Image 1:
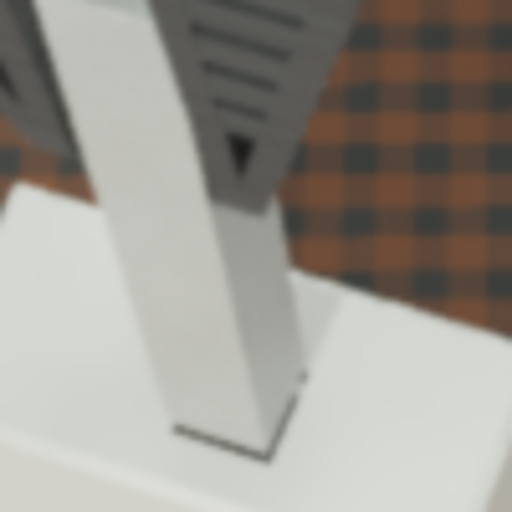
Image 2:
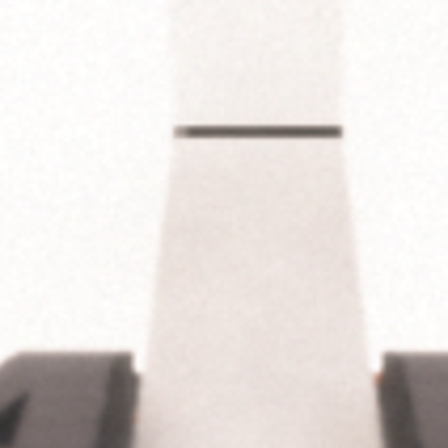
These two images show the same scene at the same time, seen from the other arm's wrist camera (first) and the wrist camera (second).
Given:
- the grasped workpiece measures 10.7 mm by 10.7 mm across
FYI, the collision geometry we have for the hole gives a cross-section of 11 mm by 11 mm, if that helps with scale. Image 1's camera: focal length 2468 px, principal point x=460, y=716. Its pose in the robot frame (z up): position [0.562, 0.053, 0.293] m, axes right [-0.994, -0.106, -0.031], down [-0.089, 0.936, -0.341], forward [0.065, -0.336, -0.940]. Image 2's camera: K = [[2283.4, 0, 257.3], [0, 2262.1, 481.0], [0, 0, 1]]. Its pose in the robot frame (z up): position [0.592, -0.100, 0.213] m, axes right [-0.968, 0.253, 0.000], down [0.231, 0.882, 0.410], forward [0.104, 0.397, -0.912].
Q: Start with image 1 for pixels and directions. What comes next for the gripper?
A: It's lined up and straight, so guide it straight in.
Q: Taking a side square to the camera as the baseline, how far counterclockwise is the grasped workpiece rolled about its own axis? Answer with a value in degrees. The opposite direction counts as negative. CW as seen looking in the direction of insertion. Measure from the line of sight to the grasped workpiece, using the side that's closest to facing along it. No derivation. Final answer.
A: -34.9
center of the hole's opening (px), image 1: x=240, y=402
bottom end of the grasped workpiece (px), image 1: x=238, y=393
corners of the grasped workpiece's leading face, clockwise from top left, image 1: x=209, y=332, x=307, y=364, x=267, y=455, x=167, y=422
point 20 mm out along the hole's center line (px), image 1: x=215, y=303
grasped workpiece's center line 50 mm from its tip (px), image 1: x=166, y=105
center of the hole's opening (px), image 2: x=257, y=208
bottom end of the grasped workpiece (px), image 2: x=257, y=217
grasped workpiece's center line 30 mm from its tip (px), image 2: x=257, y=392
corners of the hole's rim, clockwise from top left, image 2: x=171, y=125, x=344, y=125, x=341, y=288, x=174, y=288
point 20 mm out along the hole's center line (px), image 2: x=257, y=313
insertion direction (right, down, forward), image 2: [0.00, -0.41, 0.91]
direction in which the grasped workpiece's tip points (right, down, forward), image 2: [0.00, -0.41, 0.91]
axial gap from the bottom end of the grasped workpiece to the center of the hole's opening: 2 mm
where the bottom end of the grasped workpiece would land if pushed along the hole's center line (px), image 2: x=257, y=208
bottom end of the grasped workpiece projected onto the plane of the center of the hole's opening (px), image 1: x=240, y=402
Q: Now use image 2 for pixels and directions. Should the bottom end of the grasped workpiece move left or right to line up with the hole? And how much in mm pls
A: 0 mm
